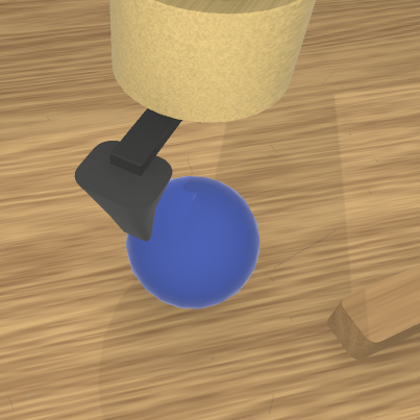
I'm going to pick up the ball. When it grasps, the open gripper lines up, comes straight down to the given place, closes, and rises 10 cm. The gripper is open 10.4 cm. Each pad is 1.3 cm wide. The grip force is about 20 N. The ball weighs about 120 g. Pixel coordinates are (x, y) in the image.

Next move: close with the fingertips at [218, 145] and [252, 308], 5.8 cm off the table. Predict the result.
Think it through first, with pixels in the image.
Way in: clear.
The fingers overlap it by 1.2 cm from their tips.
They meet a corner or a slope.
That's too steep for friction to hold.
Answer: It slips out of the fingers as they lift.
